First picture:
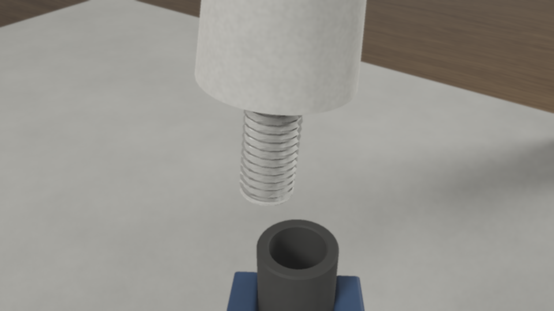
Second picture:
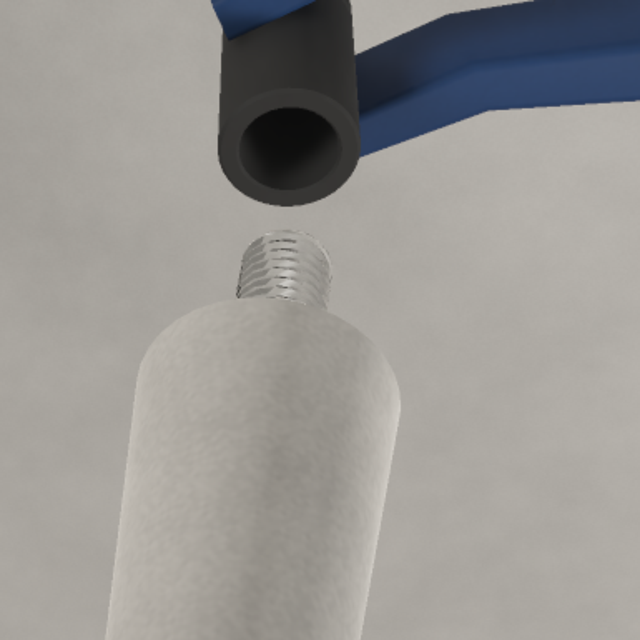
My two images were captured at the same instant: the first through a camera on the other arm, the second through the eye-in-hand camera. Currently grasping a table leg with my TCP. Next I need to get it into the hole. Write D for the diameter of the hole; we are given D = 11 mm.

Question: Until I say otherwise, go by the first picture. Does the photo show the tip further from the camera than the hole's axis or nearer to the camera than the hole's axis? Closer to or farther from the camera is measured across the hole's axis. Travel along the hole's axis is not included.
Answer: Further

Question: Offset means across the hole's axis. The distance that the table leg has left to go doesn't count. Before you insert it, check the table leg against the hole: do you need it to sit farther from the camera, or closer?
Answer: Closer

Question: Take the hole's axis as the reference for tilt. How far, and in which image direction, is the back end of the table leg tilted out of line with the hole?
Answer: 5° to the right

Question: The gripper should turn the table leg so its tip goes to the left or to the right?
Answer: So the tip goes to the right.

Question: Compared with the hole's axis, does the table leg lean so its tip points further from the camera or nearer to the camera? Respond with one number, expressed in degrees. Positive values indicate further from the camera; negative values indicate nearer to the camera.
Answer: -4

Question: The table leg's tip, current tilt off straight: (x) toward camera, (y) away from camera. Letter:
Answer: x

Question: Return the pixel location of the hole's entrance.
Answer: (297, 246)

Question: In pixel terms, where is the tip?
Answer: (266, 190)

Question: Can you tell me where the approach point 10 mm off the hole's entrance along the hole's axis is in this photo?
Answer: (298, 206)

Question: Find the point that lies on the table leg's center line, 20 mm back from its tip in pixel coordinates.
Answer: (275, 90)

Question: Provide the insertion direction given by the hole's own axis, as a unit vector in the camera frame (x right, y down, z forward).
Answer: [0.00, 0.81, 0.59]

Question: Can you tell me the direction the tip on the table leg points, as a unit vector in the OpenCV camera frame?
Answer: [-0.09, 0.84, 0.53]

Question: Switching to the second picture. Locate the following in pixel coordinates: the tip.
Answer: (287, 264)

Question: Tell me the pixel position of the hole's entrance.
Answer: (288, 151)

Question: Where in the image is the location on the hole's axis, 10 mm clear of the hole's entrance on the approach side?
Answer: (289, 207)

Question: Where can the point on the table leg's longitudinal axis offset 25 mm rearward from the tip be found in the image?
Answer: (264, 420)

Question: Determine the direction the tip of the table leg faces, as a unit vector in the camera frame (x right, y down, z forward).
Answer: [0.17, -0.69, 0.71]

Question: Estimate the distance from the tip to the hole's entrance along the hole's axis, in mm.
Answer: 11.5

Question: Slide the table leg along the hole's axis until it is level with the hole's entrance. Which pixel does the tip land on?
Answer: (286, 199)

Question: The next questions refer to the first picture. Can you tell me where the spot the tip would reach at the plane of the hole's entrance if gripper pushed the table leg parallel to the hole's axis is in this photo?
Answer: (267, 235)

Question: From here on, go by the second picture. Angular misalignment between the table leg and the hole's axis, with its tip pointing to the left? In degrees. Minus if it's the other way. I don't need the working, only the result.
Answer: -5
